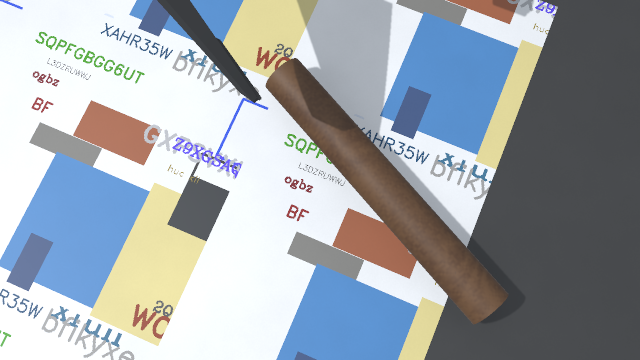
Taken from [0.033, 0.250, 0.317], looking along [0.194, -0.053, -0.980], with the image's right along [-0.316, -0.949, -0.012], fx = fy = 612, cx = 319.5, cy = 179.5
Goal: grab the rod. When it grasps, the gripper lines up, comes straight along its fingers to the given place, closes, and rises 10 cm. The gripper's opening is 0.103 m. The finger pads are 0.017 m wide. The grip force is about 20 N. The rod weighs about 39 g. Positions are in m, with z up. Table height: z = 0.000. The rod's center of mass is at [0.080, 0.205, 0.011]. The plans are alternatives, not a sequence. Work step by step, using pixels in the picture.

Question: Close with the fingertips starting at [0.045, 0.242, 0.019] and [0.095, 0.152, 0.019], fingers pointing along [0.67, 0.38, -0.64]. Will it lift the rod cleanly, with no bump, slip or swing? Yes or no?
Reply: Open fingertips: [336, 276] and [471, 123]
Their height above the table: 0.019 m
Way in: clear.
The fingers overlap it by 0.016 m from their tips.
Width at the pads: 0.022 m
Once gripped, the pads press on it about 10° from head-on.
Weight: about 39 g
Center of mass: [382, 186]
The pads can hold that.
Answer: Yes

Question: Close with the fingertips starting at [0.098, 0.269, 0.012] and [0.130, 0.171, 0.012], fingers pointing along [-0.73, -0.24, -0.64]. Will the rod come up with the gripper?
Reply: Open fingertips: [251, 192] and [411, 77]
Their height above the table: 0.012 m
Way in: clear.
The fingers overlap it by 0.026 m from their tips.
Width at the pads: 0.023 m
Once gripped, the pads press on it about 5° from head-on.
Weight: about 39 g
Center of mass: [382, 186]
The pads can hold that.
Answer: Yes.
